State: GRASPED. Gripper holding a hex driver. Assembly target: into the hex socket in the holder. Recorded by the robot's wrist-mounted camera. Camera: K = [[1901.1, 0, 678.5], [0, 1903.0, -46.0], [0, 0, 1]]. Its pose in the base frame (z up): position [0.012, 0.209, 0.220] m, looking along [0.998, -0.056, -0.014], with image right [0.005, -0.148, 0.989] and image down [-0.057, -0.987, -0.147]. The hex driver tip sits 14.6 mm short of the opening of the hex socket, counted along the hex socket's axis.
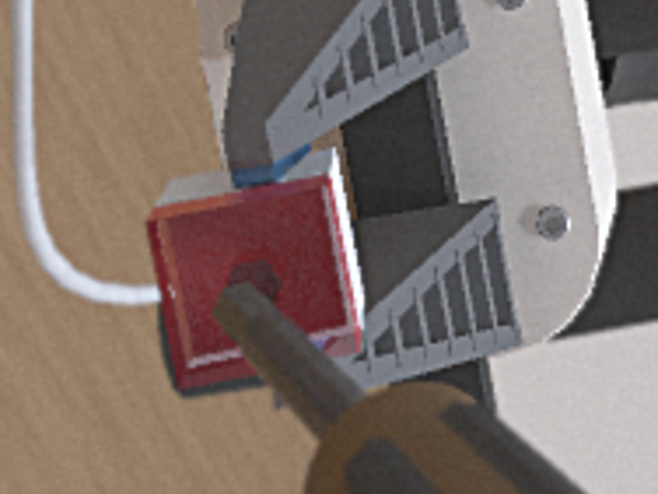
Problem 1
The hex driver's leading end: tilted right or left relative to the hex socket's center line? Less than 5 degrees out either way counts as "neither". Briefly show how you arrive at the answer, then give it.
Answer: Leading end at (238, 307)
30 mm back along its center line: (337, 412)
If it were straight, that would be at (206, 403)
The difference has a component of 129.6 px right
At about 13.07 px/mm, that's 129.6 / 13.07 = 9.9 mm
Its tail end leans asin(9.9 / 30) = 19° that way, so its leading end points left
Answer: left
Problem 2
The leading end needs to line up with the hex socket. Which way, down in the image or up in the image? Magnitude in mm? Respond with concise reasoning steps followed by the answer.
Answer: Leading end at (238, 307), hex socket at (253, 287)
Gap along the axis ≈ 14.6 mm
Pushed straight in, it lands at (250, 270)
Its miss has a component of 17.0 px up in the image
Scale that way ≈ 9.83 px/mm
Offset = 17.0 / 9.83 = 1.7 mm
Answer: down, 1.7 mm
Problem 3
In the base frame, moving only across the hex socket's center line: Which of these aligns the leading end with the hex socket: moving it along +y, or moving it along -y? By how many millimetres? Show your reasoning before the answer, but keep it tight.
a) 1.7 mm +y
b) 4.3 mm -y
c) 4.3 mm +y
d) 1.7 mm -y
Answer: Move right ≈ 0.2 mm, along [0.15, -0.14, 0.98]
Move down in the image ≈ 1.7 mm, along [0.01, -0.99, -0.15]
y: 0.2 × -0.14 + 1.7 × -0.99 = -1.7 mm
Answer: d
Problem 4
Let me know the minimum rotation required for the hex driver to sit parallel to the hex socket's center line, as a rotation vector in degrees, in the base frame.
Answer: [0, -19, -6]
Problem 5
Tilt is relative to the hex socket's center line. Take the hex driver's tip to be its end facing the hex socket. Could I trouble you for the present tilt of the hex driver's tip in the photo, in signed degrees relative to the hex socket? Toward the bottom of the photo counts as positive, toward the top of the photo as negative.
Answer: -3°
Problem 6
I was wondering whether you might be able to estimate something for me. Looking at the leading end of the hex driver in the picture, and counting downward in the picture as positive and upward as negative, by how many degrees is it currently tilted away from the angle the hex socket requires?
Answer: -3°
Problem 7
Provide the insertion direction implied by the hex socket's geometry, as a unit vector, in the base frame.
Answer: [0.99, 0.03, -0.15]
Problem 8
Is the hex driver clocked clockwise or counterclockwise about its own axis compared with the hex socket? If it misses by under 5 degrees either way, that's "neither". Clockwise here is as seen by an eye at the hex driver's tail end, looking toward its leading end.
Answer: neither
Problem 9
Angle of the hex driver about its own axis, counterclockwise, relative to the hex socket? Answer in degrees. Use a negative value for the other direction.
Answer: -2
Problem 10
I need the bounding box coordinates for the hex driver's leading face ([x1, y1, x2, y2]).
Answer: [211, 281, 264, 332]
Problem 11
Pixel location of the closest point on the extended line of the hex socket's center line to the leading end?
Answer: (241, 325)
